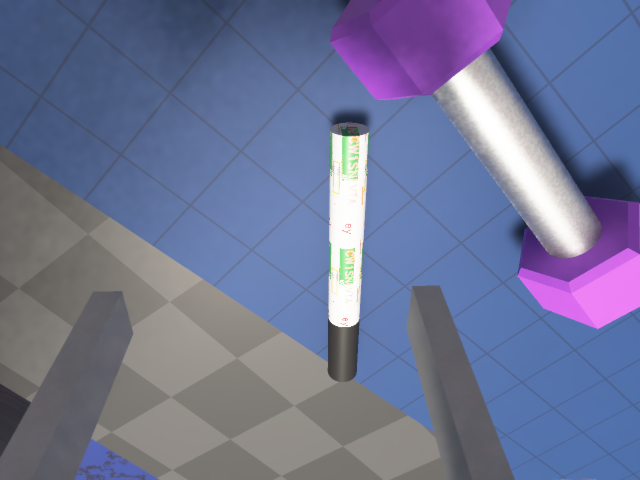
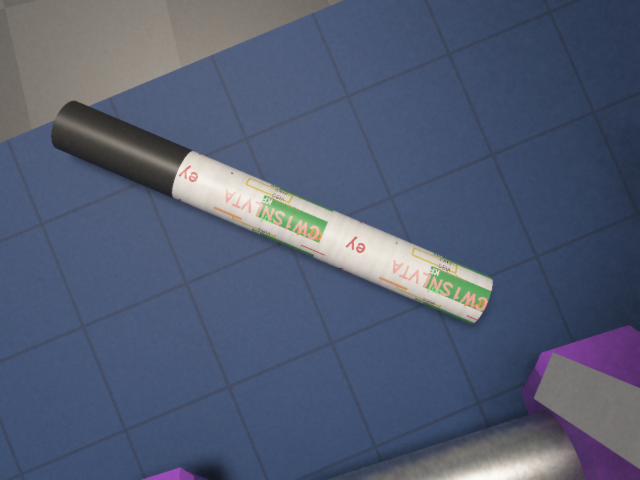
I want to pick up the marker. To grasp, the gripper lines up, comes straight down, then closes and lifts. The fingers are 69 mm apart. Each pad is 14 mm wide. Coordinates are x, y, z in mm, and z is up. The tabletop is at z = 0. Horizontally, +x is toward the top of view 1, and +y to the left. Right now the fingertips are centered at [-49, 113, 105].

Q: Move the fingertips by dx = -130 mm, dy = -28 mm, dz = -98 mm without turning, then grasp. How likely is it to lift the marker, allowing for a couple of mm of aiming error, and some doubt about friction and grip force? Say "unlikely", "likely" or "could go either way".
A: could go either way
